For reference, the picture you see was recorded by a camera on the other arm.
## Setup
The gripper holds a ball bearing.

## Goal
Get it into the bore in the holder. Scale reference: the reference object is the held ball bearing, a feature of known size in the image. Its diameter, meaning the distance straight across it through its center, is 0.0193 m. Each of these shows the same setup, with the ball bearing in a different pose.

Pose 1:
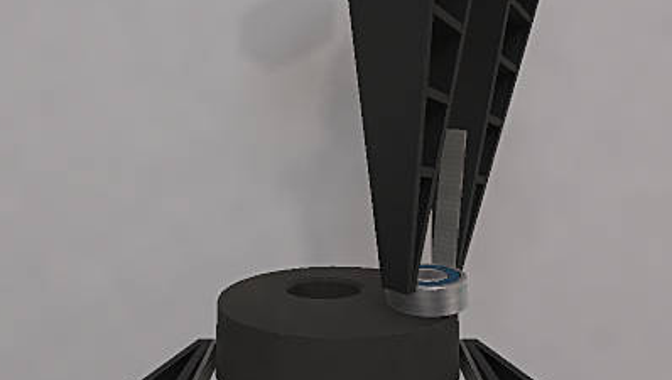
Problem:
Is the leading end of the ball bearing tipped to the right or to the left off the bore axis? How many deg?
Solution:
2.2 deg right
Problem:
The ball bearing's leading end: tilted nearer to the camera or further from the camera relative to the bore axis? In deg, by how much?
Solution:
3.3 deg further
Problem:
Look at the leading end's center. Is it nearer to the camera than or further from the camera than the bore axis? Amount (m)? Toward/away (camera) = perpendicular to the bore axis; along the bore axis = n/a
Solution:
0.015 m nearer

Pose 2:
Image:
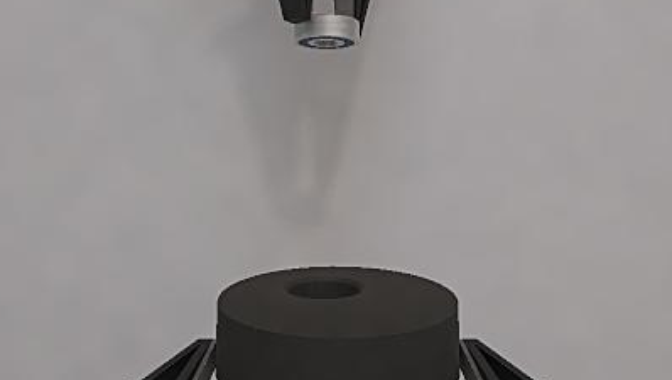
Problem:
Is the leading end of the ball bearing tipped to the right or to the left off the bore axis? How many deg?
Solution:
0.0 deg
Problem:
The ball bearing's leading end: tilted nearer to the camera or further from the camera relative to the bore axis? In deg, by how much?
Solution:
0.0 deg
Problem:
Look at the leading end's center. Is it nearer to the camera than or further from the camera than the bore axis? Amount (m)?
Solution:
0.000 m

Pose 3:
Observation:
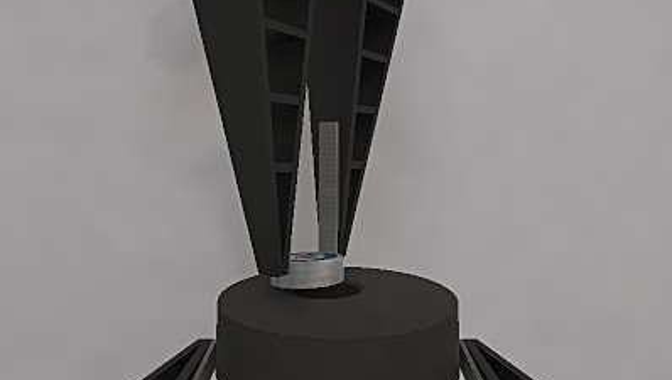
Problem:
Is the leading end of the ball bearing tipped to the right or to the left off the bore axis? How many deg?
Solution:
2.2 deg right
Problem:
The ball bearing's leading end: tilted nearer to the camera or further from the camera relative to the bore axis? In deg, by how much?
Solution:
3.7 deg nearer
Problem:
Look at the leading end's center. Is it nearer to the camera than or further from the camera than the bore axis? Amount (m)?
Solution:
0.004 m nearer

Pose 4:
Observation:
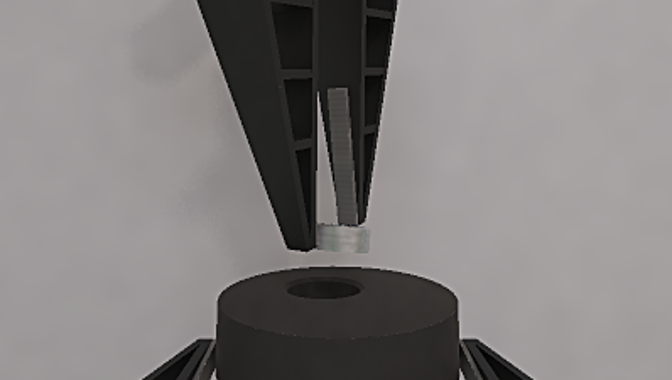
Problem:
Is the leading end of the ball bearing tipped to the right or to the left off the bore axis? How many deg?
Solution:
5.1 deg left
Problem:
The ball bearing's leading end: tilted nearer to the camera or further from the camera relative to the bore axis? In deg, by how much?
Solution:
7.4 deg nearer
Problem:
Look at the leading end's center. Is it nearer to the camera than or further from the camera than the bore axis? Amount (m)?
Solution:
0.005 m nearer

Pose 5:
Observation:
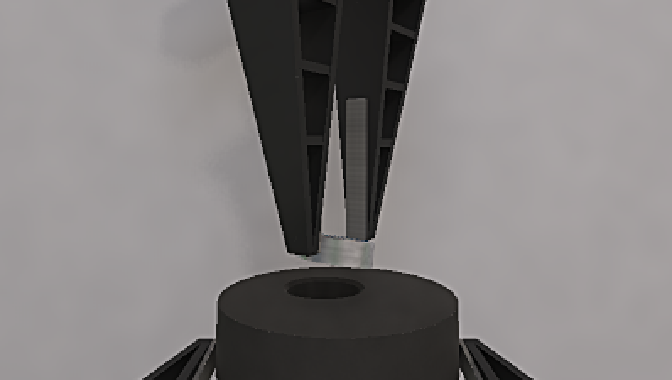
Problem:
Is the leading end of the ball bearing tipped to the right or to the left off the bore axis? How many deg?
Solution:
7.5 deg left
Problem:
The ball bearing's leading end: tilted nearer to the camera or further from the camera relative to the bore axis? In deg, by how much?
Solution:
8.1 deg nearer
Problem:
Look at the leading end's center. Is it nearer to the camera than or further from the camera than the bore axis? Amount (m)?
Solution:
0.012 m nearer

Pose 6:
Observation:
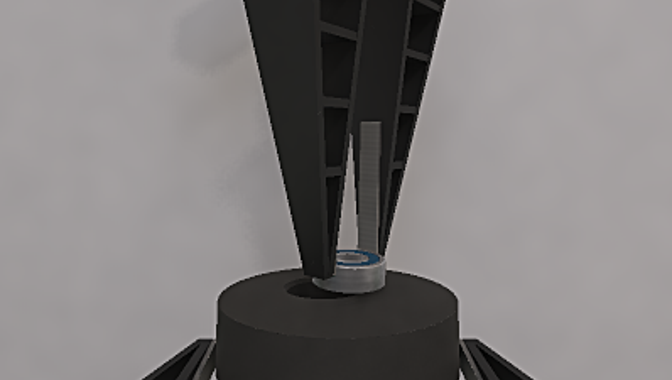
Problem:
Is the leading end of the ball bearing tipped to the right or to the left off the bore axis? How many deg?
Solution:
1.4 deg left
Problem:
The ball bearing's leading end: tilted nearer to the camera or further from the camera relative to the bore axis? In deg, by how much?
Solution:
2.8 deg further
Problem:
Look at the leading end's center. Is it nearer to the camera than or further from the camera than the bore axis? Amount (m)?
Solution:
0.004 m nearer

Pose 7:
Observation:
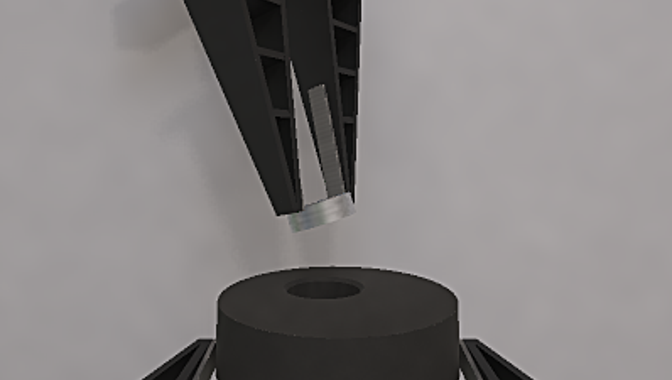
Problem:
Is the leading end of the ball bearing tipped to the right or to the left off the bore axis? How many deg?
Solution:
17.1 deg right
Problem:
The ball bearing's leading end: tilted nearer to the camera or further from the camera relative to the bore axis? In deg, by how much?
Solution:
5.0 deg nearer
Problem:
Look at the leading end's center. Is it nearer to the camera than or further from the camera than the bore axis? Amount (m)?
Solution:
0.005 m further

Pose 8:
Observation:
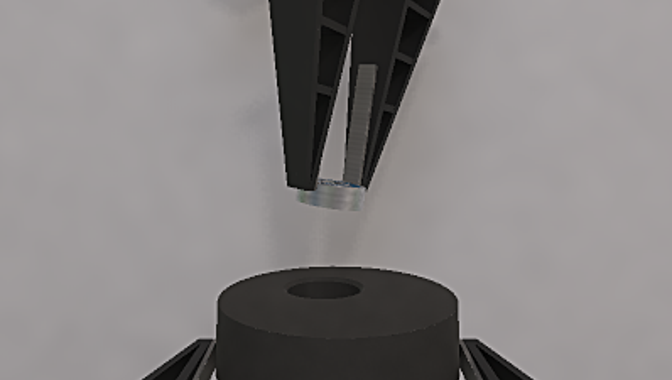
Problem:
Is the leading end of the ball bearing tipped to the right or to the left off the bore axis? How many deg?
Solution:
8.1 deg left
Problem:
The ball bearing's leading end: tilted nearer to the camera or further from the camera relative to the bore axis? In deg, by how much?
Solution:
0.8 deg further
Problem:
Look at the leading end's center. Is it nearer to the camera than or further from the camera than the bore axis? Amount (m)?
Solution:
0.002 m further
